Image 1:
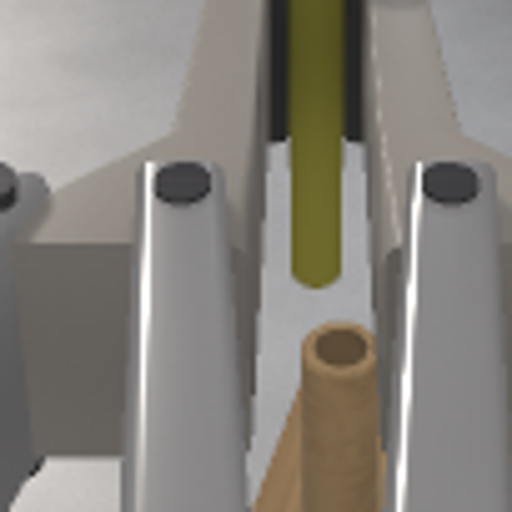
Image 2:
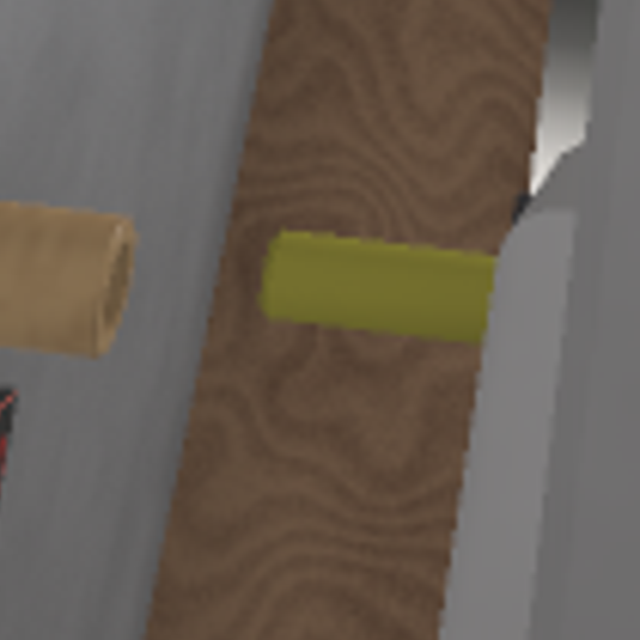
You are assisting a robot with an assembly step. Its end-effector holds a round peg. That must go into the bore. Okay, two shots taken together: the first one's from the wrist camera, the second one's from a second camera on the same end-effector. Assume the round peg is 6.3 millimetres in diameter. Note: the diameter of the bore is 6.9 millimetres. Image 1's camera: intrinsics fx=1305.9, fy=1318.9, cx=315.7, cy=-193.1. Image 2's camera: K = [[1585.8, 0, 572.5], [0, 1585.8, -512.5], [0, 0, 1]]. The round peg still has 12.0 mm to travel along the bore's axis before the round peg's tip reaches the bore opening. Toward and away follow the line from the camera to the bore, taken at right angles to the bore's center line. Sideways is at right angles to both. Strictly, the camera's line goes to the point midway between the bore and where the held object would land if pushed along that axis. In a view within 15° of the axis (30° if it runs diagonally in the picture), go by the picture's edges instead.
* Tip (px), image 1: [316, 275]
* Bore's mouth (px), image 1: [340, 347]
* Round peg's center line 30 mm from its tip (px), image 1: [316, 58]
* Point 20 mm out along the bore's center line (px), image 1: [341, 213]
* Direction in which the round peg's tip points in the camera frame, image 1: [0.00, 0.95, 0.33]
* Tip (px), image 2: [267, 272]
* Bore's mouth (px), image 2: [117, 286]
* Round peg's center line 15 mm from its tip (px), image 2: [455, 295]
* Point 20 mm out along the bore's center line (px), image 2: [365, 317]
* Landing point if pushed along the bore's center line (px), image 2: [117, 254]
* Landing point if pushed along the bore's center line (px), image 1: [316, 354]

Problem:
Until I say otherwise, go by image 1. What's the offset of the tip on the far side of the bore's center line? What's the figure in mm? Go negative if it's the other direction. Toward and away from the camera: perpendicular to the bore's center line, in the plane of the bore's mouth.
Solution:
-1.3

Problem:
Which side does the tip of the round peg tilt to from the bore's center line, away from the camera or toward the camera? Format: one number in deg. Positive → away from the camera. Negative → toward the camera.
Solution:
0

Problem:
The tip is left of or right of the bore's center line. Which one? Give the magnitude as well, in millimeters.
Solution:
Left, 3.1 mm

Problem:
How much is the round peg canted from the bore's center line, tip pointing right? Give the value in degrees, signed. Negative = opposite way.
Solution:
0

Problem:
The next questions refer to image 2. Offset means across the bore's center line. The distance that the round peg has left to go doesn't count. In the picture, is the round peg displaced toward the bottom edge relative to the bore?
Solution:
No

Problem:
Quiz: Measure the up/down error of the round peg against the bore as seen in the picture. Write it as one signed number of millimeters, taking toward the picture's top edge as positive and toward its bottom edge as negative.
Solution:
+2.3 mm
